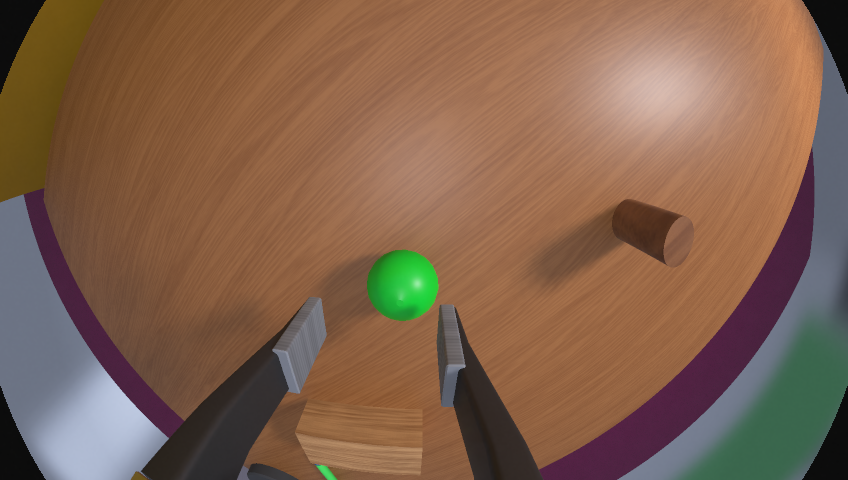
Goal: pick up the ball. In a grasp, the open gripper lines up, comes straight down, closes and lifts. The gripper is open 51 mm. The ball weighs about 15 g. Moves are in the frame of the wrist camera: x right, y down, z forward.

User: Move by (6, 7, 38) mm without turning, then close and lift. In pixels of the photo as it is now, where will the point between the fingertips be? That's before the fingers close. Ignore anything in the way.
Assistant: (400, 314)

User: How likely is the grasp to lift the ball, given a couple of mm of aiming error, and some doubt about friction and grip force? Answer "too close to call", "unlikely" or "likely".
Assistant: too close to call

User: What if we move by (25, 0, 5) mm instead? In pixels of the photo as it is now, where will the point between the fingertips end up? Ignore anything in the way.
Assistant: (435, 319)

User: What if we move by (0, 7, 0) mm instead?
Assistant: (380, 337)

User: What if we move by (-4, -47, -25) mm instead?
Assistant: (353, 206)

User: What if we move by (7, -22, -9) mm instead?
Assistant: (391, 275)

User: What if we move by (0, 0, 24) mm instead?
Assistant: (386, 308)
